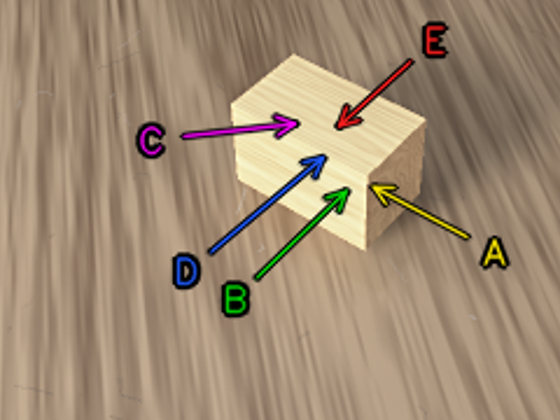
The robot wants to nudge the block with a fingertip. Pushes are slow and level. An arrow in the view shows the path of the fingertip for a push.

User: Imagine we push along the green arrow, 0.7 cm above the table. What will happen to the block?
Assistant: It slides, and turns counterclockwise by about 30° (seen from above).
